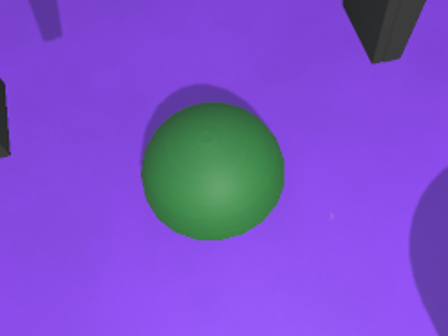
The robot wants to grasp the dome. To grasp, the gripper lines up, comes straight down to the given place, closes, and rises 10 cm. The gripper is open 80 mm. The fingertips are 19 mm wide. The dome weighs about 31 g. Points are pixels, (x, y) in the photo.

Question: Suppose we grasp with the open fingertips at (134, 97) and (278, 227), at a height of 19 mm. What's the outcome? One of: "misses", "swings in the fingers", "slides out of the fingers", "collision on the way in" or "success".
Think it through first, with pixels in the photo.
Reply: Way in: clear.
The fingers overlap it by 10 mm from their tips.
They meet a corner or a slope.
That's too steep for friction to hold.
Answer: slides out of the fingers
